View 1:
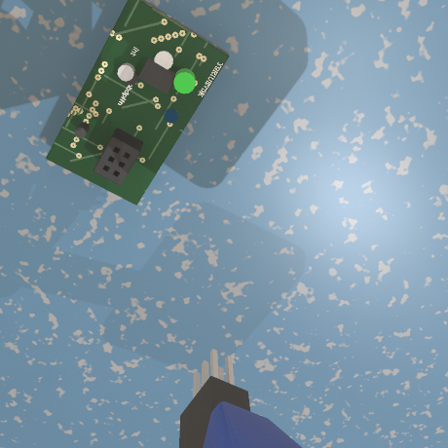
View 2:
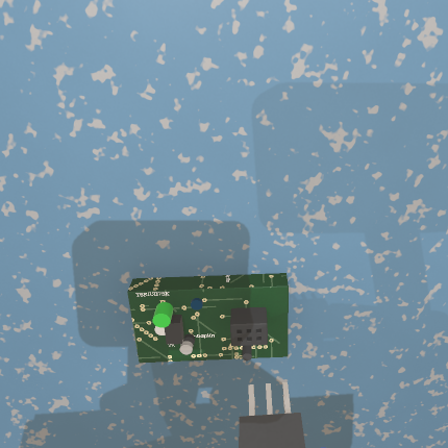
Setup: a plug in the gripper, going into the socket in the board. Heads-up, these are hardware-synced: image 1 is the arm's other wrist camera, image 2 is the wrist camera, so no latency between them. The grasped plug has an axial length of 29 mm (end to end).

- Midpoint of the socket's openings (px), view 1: (116, 162)
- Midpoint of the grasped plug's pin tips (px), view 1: (212, 365)
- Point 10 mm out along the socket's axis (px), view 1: (110, 175)
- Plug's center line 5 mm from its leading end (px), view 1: (213, 386)
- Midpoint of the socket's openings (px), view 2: (249, 335)
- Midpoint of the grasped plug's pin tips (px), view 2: (268, 391)
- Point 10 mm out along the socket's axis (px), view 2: (249, 355)
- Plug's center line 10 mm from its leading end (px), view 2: (271, 435)
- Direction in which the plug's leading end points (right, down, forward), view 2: [-0.04, -0.39, 0.92]
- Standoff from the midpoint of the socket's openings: 57.7 mm
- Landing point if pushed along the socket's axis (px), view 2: (260, 250)
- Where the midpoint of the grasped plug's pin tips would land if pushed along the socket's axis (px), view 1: (204, 224)
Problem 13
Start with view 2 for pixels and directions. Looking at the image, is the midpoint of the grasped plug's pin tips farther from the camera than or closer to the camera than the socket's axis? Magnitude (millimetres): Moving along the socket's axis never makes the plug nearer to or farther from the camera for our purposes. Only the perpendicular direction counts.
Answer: 35.0 mm closer
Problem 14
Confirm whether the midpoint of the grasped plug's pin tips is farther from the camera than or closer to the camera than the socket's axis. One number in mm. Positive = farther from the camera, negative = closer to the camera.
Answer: -35.0
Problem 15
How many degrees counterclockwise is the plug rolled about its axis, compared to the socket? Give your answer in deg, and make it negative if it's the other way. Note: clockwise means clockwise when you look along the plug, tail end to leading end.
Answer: +1.7
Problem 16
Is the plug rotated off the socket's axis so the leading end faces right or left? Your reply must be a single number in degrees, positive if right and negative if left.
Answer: -0.1
